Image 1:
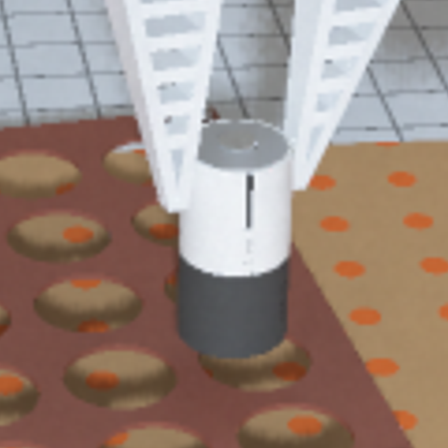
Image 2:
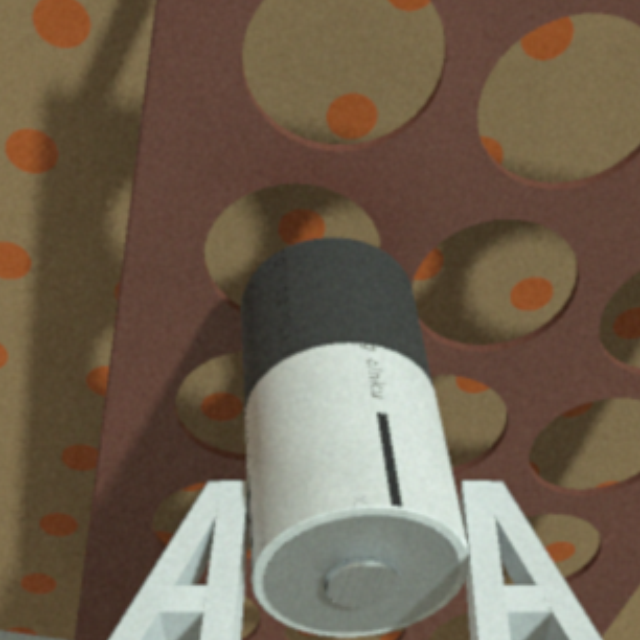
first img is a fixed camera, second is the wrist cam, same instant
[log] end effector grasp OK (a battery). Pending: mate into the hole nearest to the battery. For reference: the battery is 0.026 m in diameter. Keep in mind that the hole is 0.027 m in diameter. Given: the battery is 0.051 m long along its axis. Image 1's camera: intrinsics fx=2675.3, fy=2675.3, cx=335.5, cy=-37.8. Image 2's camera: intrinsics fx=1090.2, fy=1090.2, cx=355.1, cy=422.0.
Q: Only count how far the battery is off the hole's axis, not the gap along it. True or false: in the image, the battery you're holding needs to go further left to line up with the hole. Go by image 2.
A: True
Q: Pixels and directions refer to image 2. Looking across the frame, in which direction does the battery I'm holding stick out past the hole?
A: To the right.
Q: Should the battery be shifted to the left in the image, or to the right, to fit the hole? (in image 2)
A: It should be shifted to the left.
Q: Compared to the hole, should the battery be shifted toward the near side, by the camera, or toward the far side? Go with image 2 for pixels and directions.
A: Toward the near side, 3.6 mm.
